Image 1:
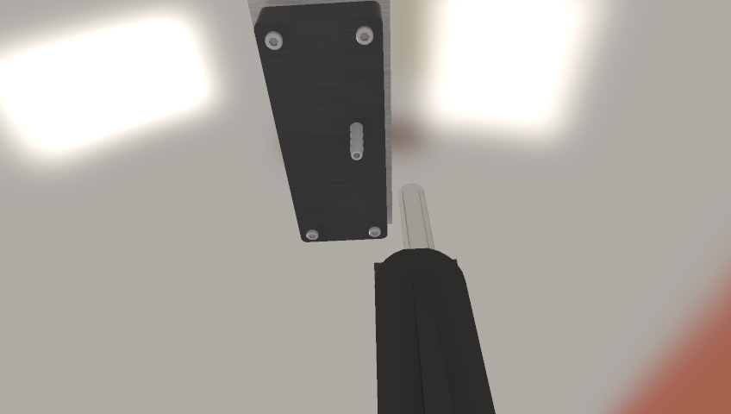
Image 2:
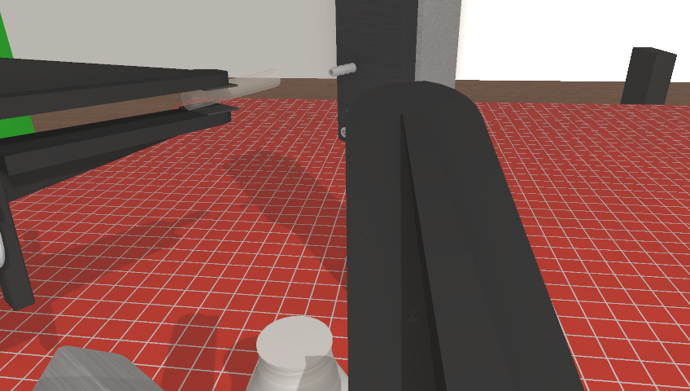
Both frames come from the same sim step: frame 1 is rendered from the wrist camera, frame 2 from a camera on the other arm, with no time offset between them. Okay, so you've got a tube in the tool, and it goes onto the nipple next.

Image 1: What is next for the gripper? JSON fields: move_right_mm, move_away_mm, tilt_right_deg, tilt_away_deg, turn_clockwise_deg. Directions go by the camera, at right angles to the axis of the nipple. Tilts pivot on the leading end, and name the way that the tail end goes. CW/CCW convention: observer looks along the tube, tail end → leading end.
{"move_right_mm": -15.8, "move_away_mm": 0.5, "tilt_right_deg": 0, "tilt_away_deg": 2, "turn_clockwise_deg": 0}
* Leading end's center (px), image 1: (410, 193)
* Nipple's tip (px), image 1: (356, 155)
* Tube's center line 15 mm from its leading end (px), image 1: (416, 229)
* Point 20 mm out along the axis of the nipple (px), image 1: (357, 197)
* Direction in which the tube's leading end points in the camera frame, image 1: [-0.02, -0.68, 0.73]
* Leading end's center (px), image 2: (274, 77)
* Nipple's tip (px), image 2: (331, 72)
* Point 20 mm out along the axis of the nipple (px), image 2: (300, 79)
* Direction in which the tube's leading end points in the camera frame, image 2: [0.63, -0.36, 0.69]
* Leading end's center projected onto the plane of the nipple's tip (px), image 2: (306, 71)
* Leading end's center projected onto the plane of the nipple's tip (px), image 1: (405, 150)
